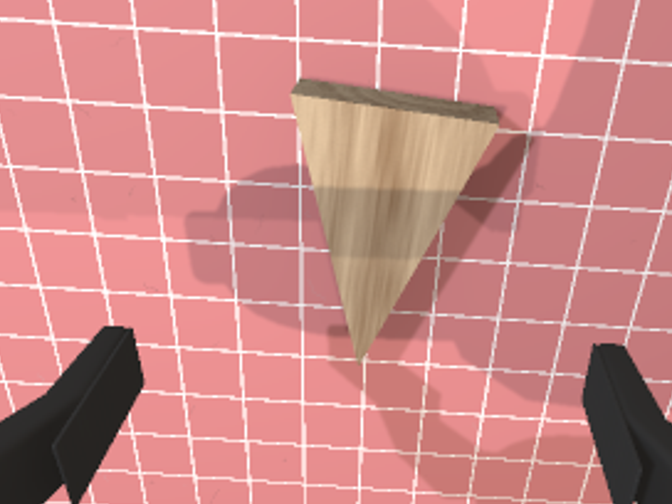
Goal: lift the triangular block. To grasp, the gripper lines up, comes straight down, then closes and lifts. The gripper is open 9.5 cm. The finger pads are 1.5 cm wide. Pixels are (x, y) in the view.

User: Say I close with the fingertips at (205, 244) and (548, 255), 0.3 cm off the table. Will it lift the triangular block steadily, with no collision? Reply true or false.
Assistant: true
